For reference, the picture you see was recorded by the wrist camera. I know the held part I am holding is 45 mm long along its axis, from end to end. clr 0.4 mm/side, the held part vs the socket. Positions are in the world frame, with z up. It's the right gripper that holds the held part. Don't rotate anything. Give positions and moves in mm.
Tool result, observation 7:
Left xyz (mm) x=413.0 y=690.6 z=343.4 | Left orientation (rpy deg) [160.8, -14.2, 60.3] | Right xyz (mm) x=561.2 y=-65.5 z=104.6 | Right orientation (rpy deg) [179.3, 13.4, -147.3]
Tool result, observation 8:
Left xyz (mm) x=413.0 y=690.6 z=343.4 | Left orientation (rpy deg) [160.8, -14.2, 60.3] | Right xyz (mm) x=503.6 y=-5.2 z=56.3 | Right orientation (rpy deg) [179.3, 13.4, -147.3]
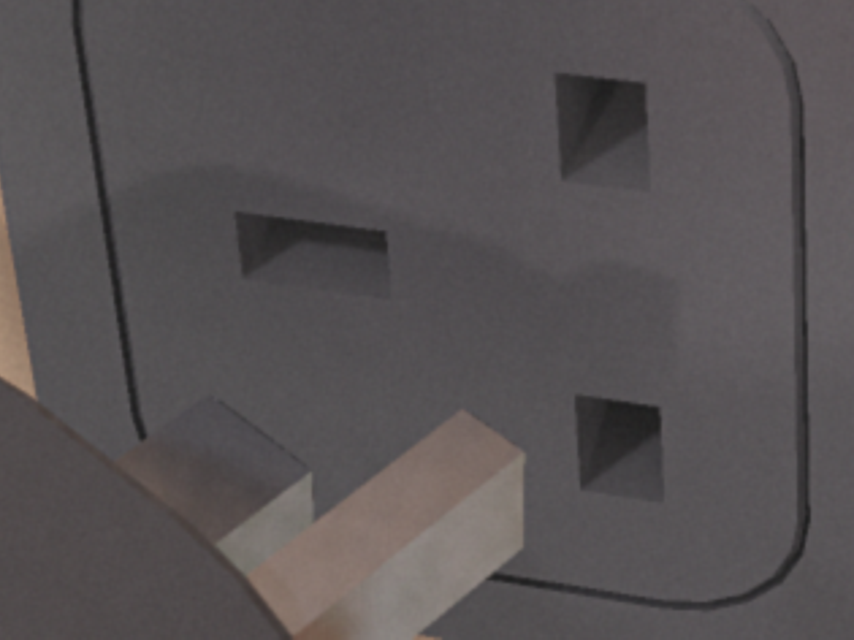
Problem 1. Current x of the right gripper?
503.6 mm

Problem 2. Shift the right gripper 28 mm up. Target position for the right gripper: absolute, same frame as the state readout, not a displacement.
x=503.6 y=-5.2 z=84.3
